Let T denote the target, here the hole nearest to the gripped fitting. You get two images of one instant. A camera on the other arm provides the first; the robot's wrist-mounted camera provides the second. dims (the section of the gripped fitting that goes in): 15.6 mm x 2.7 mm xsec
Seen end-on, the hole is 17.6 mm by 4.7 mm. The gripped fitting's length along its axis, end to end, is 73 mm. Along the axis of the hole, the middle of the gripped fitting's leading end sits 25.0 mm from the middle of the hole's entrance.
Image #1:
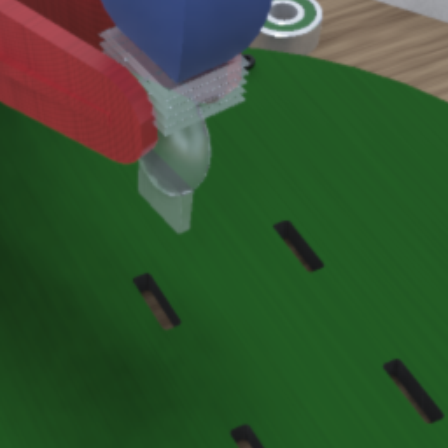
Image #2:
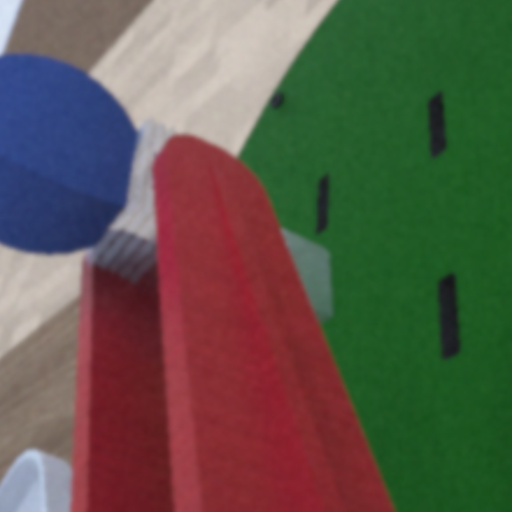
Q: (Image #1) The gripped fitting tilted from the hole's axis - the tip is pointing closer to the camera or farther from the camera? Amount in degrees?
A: Farther, 1 degree

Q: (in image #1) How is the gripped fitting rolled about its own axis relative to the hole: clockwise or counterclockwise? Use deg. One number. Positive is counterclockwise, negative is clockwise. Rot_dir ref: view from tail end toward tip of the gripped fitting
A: 9

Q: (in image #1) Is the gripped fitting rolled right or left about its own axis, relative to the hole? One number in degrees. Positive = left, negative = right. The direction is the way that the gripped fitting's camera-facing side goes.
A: -9

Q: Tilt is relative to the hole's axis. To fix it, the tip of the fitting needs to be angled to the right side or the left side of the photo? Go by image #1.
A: It needs to be angled to the right side.

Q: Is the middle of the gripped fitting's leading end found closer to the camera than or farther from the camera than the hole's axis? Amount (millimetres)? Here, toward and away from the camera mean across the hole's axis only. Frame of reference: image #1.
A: Farther, 4.3 mm

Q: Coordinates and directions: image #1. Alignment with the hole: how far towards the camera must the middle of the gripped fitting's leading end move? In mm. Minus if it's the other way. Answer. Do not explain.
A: 4.3

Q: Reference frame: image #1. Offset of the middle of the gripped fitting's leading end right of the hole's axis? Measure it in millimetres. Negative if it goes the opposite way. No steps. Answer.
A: 1.7

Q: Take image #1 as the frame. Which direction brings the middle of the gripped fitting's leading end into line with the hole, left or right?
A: Left

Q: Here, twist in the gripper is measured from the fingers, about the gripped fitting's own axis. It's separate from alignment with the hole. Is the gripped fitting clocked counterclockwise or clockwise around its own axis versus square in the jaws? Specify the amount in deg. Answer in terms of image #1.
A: Clockwise, 11 degrees
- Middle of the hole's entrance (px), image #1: [156, 300]
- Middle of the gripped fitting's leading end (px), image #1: [163, 210]
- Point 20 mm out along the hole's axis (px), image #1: [155, 241]
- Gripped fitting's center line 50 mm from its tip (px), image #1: [176, 11]
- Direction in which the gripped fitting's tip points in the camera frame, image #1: [-0.03, 0.59, 0.80]
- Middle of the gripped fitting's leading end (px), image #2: [326, 286]
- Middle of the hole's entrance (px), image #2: [448, 315]
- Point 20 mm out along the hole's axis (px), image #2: [361, 274]
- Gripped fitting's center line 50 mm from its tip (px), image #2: [80, 172]
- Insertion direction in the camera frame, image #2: [0.88, 0.41, 0.23]
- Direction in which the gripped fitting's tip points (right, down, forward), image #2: [0.89, 0.41, 0.18]
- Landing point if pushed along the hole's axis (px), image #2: [435, 336]
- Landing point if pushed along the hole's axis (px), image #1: [163, 286]

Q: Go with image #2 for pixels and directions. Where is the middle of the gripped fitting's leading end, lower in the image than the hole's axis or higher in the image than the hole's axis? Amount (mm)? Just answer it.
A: Lower, 4.6 mm

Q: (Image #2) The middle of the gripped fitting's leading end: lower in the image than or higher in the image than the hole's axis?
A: Lower
